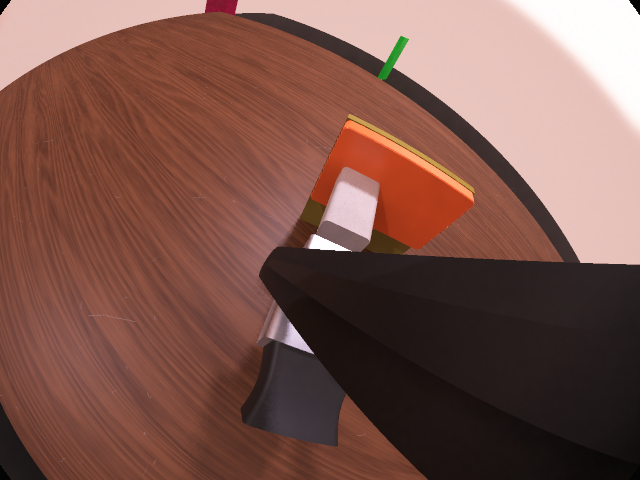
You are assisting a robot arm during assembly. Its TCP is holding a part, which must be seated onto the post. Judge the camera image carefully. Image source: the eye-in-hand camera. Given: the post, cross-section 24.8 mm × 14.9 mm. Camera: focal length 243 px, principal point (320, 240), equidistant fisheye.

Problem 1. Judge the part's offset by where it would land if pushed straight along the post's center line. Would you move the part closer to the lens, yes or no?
No
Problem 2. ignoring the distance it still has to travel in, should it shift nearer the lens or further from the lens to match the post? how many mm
further from the lens, 1.6 mm
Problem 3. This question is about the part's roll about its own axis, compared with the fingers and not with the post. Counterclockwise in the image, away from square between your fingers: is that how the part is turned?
Yes
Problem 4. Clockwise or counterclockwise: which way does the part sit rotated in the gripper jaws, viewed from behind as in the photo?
Counterclockwise
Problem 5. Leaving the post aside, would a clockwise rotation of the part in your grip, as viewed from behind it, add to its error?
No
